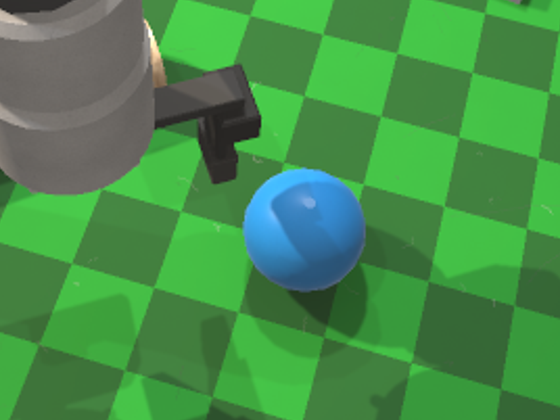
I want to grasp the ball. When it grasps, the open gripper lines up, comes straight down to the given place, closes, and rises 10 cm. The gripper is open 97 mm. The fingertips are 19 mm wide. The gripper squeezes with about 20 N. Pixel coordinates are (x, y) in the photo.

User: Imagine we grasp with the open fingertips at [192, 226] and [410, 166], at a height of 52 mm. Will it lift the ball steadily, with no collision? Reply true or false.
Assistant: false
